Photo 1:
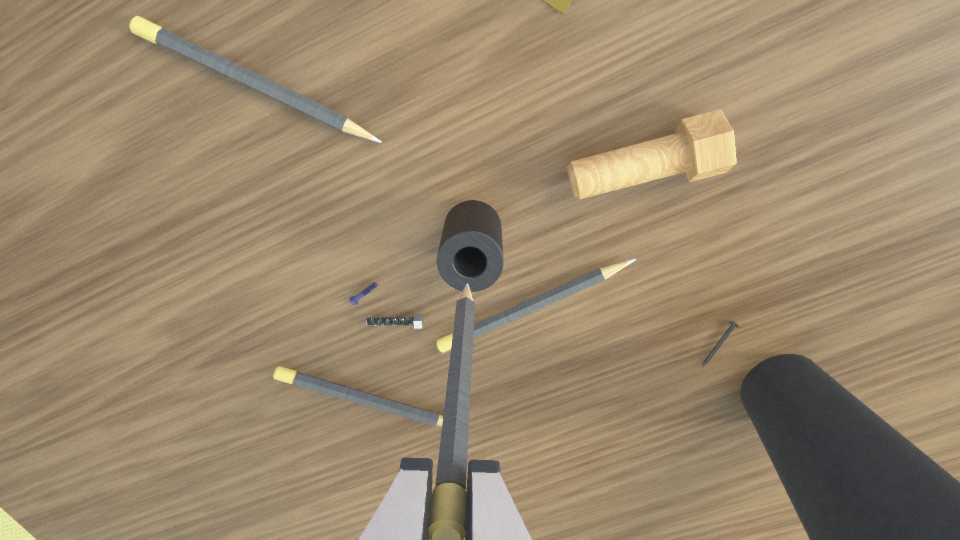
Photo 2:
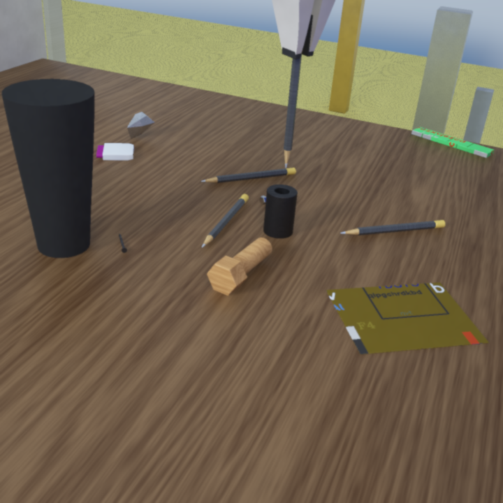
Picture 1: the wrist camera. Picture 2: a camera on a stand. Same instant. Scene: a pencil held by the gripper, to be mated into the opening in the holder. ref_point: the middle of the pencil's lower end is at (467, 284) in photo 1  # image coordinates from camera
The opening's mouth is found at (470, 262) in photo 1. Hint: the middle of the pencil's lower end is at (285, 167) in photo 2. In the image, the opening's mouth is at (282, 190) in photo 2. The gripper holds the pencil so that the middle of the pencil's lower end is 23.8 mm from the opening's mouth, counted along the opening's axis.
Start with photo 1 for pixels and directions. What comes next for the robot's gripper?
It's lined up and straight, so slide it straight in.
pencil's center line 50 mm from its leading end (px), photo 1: (461, 355)
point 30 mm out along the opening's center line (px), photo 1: (467, 294)
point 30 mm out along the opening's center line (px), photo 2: (285, 161)
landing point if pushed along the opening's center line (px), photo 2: (283, 191)
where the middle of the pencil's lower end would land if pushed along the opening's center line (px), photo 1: (469, 260)
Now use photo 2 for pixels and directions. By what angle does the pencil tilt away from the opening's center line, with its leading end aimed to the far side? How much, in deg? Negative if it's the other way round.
0
